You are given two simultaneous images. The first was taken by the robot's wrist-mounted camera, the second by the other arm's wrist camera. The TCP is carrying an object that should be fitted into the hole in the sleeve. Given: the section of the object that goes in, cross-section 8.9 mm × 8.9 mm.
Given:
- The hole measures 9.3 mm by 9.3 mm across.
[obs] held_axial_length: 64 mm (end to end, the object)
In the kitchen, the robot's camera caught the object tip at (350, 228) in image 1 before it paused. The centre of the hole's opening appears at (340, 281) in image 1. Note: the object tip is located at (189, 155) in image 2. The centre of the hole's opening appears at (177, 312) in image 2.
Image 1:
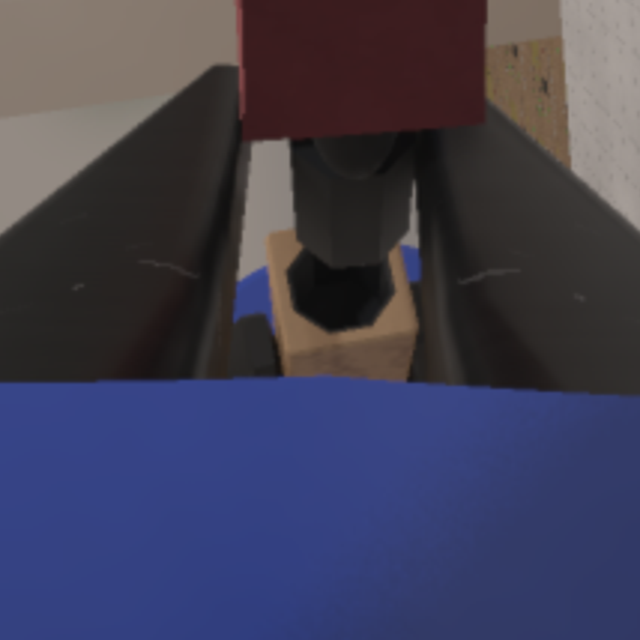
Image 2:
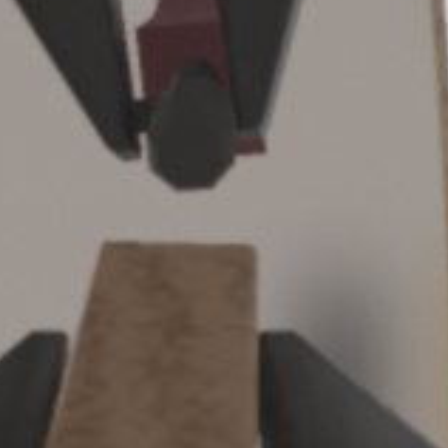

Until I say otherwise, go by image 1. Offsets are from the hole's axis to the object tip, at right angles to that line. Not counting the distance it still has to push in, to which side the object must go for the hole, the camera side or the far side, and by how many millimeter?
To the far side, 4.3 mm.

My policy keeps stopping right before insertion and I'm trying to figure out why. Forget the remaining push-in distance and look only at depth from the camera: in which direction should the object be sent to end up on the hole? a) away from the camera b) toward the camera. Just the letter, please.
a

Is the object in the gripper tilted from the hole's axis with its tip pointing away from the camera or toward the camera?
Toward

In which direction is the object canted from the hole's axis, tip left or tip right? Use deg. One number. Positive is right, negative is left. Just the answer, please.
1

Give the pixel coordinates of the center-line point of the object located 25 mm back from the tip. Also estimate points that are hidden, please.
(351, 52)

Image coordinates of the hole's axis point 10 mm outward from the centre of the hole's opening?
(341, 245)

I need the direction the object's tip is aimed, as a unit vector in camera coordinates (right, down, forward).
[0.04, 0.58, 0.81]

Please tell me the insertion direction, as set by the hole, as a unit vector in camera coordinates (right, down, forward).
[0.03, 0.50, 0.86]

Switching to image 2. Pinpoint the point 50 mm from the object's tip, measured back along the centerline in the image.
(208, 57)

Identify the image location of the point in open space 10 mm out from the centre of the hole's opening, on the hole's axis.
(184, 260)

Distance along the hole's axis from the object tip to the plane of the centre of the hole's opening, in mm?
25.1 mm

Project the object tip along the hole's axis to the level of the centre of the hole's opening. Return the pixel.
(174, 265)

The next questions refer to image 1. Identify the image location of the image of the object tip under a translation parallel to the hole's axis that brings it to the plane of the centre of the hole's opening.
(345, 323)
